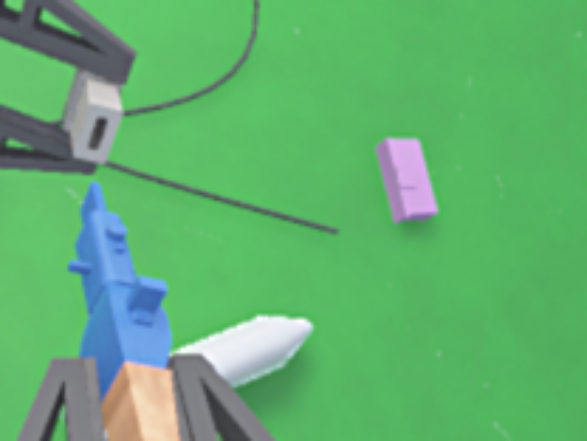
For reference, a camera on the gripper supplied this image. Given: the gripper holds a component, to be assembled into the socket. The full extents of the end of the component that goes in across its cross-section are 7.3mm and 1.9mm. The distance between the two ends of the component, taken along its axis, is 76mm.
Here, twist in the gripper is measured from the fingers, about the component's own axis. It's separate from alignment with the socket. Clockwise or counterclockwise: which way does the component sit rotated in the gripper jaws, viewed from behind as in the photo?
Clockwise
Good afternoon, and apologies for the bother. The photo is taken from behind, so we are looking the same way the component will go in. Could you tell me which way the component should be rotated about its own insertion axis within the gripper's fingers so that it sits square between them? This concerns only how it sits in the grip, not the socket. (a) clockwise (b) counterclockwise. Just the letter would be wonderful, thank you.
b
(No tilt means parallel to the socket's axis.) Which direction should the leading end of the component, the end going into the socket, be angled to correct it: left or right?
right
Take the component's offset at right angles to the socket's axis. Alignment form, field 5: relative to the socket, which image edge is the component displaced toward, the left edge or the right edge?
Left edge
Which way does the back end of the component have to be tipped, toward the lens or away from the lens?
Toward the lens
